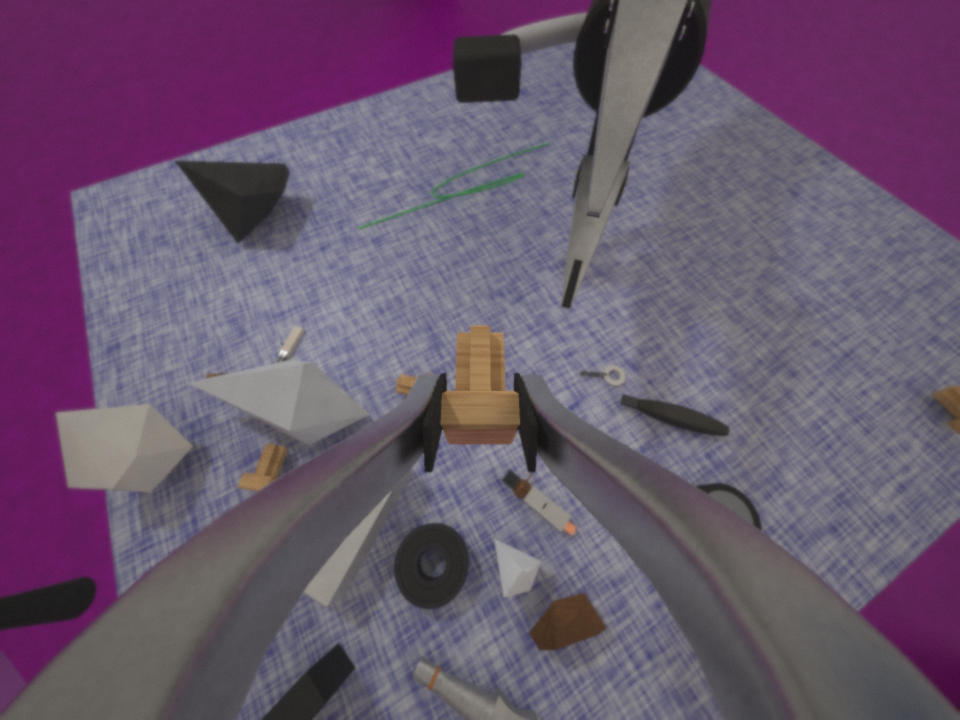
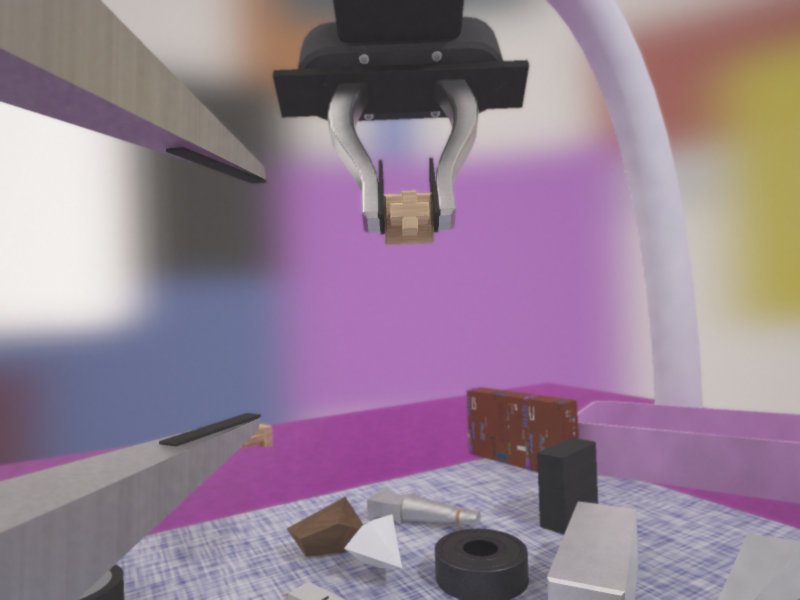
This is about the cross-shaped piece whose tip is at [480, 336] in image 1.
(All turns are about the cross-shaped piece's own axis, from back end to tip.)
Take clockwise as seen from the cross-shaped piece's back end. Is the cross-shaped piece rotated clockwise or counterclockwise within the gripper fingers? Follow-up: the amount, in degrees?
0°
